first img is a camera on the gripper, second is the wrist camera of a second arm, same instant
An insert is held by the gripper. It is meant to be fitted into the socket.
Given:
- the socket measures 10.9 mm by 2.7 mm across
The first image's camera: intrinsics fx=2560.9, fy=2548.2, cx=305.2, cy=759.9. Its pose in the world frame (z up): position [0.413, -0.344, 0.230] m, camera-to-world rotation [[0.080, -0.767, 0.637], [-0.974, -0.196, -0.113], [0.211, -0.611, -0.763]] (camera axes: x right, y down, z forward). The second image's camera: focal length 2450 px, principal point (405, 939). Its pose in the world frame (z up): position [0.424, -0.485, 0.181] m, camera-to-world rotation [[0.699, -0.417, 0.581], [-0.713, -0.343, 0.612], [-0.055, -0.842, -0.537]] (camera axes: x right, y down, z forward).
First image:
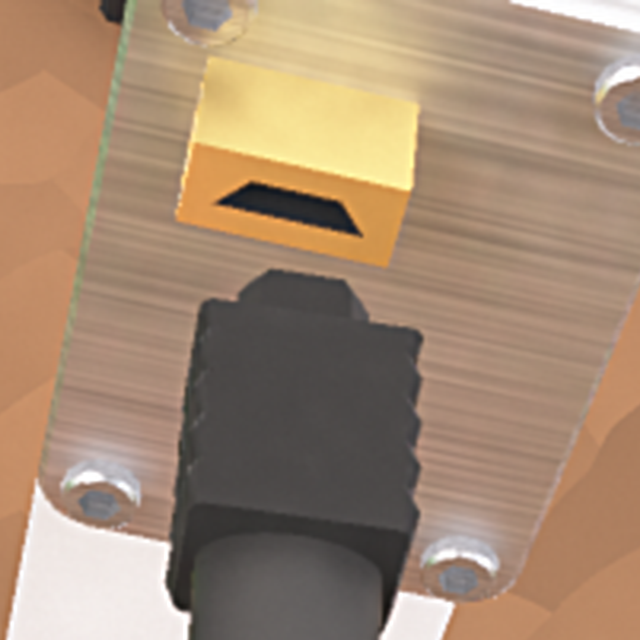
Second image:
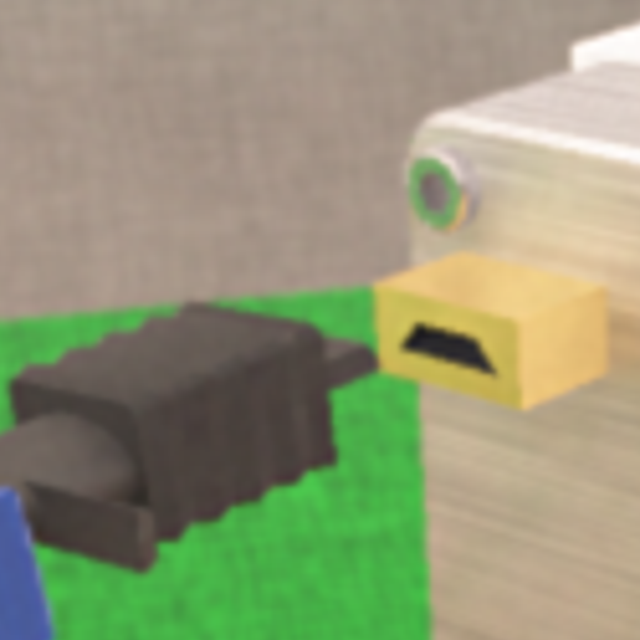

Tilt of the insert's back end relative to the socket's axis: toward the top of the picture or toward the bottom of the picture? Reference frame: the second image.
down

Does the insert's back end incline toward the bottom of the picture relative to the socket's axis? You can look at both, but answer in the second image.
yes

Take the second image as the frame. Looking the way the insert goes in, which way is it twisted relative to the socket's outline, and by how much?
Counterclockwise, 3°

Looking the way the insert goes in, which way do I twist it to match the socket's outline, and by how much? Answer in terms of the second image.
Clockwise, 3°

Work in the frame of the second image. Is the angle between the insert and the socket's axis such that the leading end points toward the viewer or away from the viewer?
away

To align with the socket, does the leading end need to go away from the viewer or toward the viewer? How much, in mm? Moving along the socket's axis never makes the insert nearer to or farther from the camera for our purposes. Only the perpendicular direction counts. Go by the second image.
away, 2.6 mm

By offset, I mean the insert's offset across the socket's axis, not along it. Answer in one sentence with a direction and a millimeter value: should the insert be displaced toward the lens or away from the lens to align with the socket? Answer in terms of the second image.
It should be displaced 2.6 mm away from the lens.

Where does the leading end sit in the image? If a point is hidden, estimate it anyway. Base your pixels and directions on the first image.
(306, 281)

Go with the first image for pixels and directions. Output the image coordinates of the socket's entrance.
(292, 206)

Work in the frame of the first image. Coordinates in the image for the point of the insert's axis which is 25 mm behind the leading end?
(289, 559)

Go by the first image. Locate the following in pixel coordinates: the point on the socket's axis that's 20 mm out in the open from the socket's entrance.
(266, 400)

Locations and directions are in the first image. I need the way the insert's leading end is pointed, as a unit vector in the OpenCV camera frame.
[0.04, -0.78, 0.62]

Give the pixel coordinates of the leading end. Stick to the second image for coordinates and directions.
(345, 347)

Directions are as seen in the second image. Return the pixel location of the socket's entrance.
(447, 346)

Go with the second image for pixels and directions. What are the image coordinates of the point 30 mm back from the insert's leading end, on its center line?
(34, 480)

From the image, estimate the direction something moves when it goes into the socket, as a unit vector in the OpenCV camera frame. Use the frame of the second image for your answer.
[0.70, -0.42, 0.58]

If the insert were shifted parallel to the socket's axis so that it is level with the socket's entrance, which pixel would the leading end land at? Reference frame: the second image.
(456, 304)

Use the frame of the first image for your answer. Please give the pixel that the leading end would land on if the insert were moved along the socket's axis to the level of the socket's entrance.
(320, 170)
